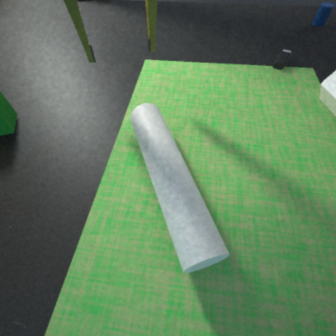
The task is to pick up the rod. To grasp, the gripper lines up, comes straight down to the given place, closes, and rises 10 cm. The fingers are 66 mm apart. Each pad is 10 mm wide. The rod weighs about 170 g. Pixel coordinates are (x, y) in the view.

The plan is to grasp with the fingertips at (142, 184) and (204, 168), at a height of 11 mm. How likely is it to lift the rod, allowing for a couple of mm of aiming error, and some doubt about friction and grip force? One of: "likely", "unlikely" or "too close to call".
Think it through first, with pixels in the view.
Way in: clear.
The fingers overlap it by 26 mm from their tips.
Width at the pads: 36 mm
Once gripped, the pads press on it head-on.
Weight: about 170 g
Center of mass: (168, 173), 0 mm horizontally from the middle of where it's gripped
The pads can hold that.
Answer: likely
